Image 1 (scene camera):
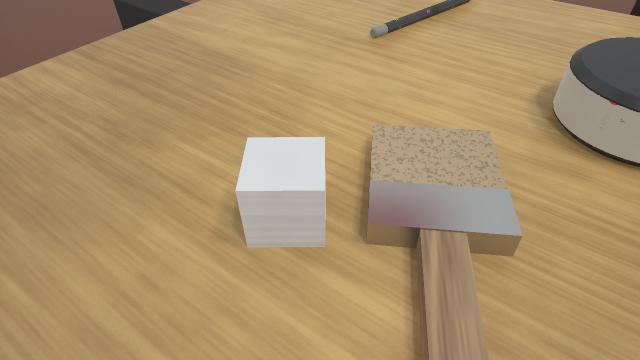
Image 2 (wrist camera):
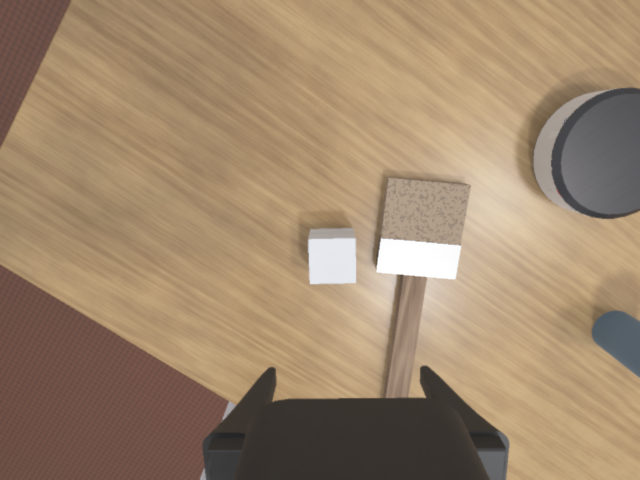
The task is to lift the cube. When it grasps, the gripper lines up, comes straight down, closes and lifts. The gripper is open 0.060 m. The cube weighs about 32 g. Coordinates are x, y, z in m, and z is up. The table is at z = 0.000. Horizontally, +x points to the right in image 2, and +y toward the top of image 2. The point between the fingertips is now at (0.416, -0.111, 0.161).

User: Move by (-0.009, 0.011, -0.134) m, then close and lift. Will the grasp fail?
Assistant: No.

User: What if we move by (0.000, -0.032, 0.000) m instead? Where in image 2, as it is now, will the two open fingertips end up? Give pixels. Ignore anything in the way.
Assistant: (278, 441) and (415, 441)

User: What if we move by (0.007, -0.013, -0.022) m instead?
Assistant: (297, 375) and (423, 373)

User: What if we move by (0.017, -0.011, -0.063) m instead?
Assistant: (319, 332) and (425, 331)

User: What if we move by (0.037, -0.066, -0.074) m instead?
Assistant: (351, 404) and (448, 404)
